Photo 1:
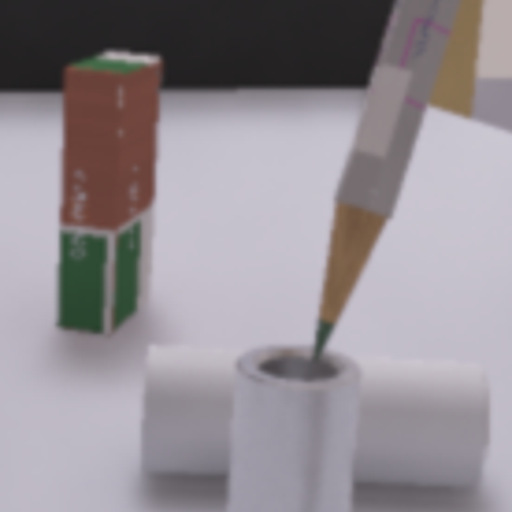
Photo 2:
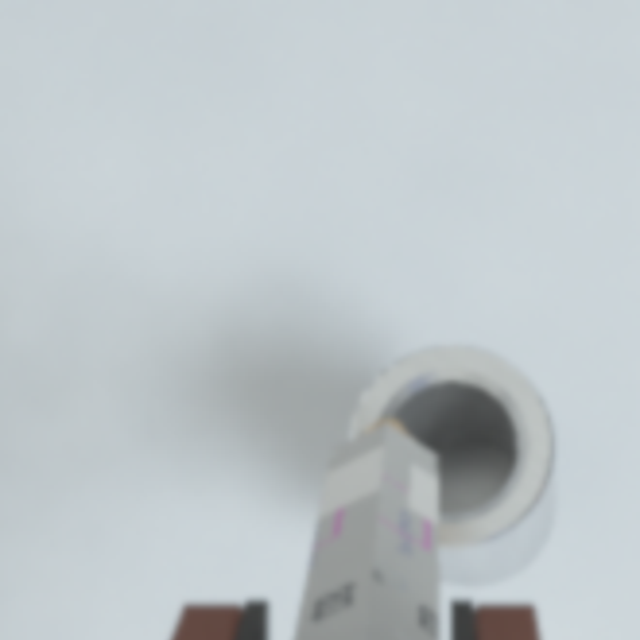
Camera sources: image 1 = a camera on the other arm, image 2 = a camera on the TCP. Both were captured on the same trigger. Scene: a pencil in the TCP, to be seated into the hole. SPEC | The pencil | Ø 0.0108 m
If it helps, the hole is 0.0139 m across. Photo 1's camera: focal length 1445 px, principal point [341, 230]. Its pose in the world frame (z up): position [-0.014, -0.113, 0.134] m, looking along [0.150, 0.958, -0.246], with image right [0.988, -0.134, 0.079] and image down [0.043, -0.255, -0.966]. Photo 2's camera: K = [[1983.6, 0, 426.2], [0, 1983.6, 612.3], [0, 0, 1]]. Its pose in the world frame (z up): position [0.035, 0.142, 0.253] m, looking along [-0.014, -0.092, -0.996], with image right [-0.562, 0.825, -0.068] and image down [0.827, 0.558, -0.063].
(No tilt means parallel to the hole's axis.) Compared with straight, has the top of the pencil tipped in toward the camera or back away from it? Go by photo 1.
It has tipped 17.4 degrees back away from the camera.

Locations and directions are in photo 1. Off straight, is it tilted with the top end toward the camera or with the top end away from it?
Top away

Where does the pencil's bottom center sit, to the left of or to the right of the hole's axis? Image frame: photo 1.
right

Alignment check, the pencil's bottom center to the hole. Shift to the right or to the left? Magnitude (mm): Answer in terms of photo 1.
left, 2.6 mm

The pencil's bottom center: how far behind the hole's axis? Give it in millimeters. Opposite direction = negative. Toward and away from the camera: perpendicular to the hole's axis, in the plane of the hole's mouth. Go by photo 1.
-6.0

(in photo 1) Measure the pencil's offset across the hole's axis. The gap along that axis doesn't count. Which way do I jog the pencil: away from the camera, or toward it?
away
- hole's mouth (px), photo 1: [299, 364]
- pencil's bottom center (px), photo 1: [315, 358]
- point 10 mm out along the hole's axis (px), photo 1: [303, 307]
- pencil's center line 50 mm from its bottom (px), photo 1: [406, 70]
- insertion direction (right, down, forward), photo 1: [-0.08, 0.97, 0.25]
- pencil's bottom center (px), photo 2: [388, 420]
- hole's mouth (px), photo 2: [450, 445]
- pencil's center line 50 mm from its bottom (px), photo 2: [375, 558]
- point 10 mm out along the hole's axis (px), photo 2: [445, 430]
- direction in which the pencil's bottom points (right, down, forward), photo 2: [0.00, -0.30, 0.95]
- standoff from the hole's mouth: 3.4 mm
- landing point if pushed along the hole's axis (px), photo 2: [390, 426]
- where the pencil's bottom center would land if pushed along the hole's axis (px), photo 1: [313, 377]

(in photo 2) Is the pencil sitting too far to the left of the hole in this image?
Yes

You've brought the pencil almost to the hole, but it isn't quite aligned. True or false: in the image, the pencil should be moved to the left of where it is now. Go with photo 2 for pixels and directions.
False
